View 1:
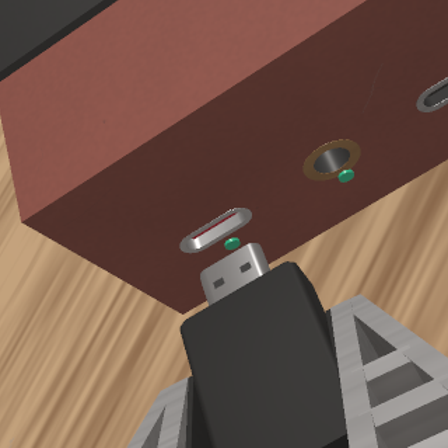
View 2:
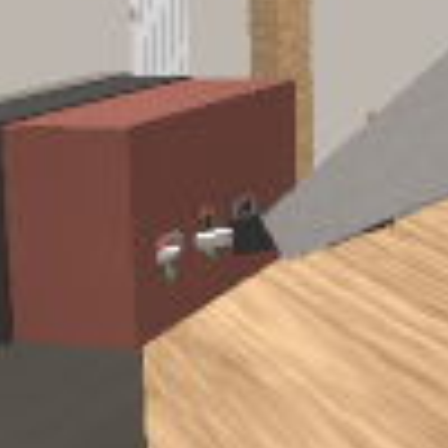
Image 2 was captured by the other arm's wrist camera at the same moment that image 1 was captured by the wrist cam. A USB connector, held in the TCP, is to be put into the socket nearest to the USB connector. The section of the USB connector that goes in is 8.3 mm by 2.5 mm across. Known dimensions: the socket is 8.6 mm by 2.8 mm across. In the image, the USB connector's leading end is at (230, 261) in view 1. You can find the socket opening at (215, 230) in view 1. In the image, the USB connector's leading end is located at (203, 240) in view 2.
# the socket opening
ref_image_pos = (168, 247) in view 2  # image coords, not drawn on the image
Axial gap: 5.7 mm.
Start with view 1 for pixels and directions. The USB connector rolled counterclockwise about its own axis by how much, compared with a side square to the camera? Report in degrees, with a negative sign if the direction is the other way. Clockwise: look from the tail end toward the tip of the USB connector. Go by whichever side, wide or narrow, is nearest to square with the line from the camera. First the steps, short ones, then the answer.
Across its tip, its midline runs from (201, 278) to (259, 244)
Square to the camera, that would run from (197, 273) to (262, 249)
So it's rolled about 14° counterclockwise
So: +14
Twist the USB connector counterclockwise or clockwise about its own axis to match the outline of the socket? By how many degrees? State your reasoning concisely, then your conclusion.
Across its tip, its midline runs from (201, 278) to (259, 244)
Matched to the socket, that would run from (202, 279) to (257, 242)
So it's rolled about 5° clockwise
So: Counterclockwise, 5°
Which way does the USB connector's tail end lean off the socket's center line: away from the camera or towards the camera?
Towards
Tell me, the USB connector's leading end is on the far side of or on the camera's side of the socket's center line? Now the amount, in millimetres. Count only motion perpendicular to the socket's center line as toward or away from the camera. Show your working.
View 1: tip at (230, 261), socket at (215, 230)
View 2: tip at (203, 240), socket at (168, 247)
Let g be the gap along the axis, d the offset away from view 1's camera, and s the offset to the right in view 1
s ≈ 0.4 mm
In view 1 it looks 4.0 mm out along the axis: 0.84 g + 0.54 d = 4.0
In view 2 it looks -1.5 mm across the axis (down is positive): 0.99 d + 0.12 s = -1.5
Solving: g = 5.8 mm, d = -1.6 mm
So: Camera's side, 1.6 mm
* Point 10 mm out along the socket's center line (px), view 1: (240, 298)
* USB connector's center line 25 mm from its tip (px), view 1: (293, 436)
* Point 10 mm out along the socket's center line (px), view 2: (227, 250)
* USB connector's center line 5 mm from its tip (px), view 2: (233, 234)
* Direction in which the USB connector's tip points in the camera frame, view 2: [-0.94, 0.10, 0.34]
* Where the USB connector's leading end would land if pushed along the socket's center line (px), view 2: (170, 238)
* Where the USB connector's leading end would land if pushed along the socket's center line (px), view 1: (216, 223)
